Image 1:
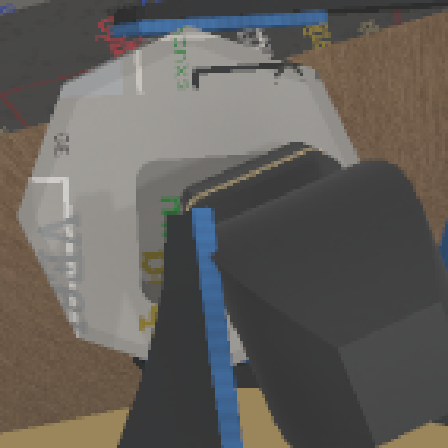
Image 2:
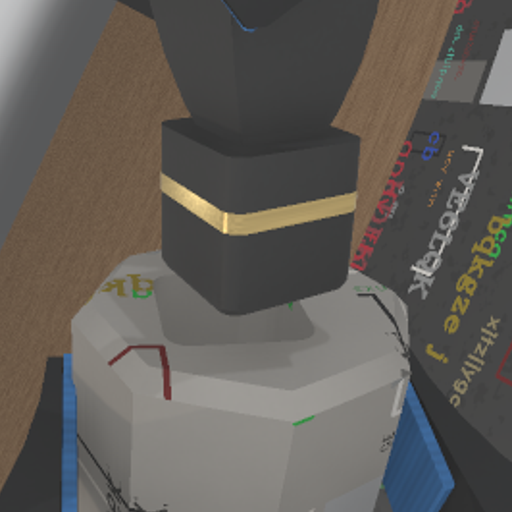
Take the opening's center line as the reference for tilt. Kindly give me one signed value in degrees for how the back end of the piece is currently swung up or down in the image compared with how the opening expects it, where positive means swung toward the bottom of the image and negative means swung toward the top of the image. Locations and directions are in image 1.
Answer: +2°

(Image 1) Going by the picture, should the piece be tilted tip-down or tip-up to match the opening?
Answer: tip-down

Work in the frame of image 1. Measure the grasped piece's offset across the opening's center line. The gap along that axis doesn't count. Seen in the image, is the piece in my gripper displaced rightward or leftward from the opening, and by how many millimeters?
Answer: Rightward, 6.2 mm

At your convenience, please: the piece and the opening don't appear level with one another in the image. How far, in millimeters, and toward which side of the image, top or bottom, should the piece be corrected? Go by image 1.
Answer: Toward the bottom, 1.4 mm

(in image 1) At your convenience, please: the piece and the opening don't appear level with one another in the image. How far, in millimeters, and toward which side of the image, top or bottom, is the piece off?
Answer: Toward the top, 1.4 mm

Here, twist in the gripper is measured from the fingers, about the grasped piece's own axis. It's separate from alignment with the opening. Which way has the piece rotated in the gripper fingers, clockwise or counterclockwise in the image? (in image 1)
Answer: Counterclockwise

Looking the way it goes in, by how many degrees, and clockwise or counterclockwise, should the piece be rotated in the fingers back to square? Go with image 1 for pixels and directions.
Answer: It should be rotated 21° clockwise back to square.

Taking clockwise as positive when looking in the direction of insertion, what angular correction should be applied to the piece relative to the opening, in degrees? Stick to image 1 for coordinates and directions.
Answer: 19°

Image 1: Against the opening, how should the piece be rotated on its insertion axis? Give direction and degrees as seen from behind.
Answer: Clockwise 19°

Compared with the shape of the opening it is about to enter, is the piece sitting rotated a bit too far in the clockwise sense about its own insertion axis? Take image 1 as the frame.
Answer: No
